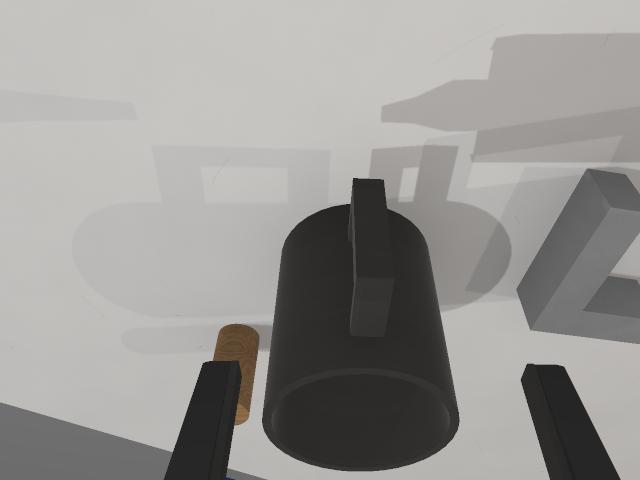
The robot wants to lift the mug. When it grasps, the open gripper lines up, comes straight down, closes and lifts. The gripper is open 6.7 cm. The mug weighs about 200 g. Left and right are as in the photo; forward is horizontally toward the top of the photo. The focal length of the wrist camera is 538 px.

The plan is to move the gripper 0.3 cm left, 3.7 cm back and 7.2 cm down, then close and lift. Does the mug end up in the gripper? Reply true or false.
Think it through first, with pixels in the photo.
Open fingertips: (267, 266) and (441, 267)
Their height above the table: 4.4 cm
Way in: clear.
The fingers overlap it by 4.4 cm from their tips.
Width at the pads: 1.1 cm
Once gripped, the pads press on it head-on.
Weight: about 200 g
Center of mass: (357, 312), 3.1 cm horizontally from the middle of where it's gripped
The pads can hold that.
Answer: true
